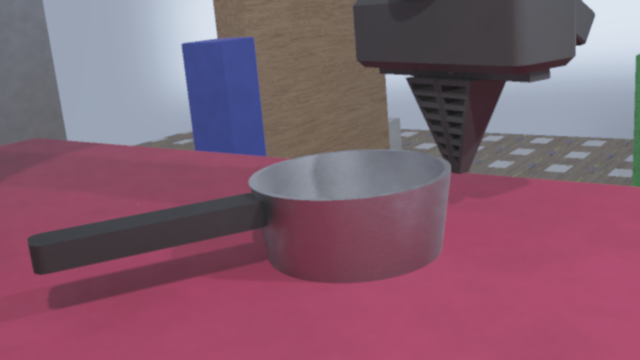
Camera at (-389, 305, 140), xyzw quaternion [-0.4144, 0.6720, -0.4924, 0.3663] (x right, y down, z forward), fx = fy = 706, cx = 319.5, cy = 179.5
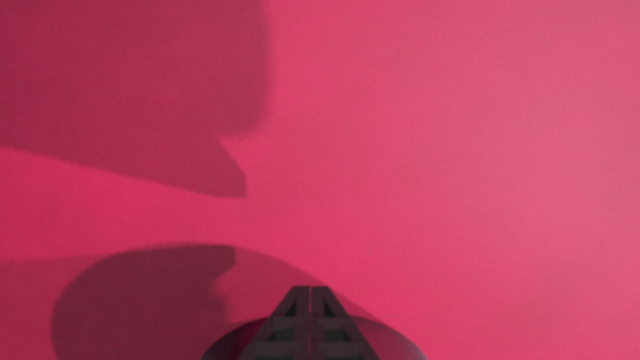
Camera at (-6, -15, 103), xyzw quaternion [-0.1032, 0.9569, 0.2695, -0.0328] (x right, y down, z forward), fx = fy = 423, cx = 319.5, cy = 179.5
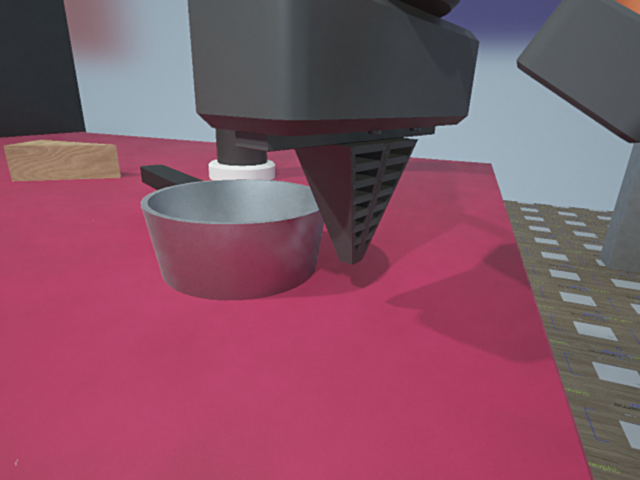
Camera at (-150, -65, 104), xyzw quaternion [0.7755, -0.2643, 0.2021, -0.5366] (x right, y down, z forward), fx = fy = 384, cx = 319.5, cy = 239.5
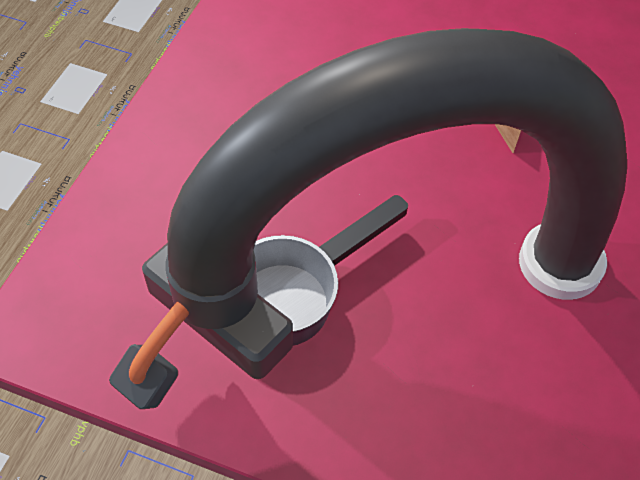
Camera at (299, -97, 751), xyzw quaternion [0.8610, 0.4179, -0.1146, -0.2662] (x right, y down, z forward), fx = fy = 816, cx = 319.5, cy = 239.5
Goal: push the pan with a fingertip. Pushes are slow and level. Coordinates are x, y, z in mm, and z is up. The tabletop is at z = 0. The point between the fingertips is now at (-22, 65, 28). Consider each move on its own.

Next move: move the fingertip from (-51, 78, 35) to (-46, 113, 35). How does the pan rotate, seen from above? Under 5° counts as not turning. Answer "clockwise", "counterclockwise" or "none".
none

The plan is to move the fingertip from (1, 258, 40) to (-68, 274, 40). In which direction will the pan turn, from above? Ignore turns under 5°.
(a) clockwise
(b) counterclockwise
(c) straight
b

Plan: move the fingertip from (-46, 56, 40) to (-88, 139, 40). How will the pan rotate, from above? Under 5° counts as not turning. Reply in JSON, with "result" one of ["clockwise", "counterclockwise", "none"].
{"result": "clockwise"}
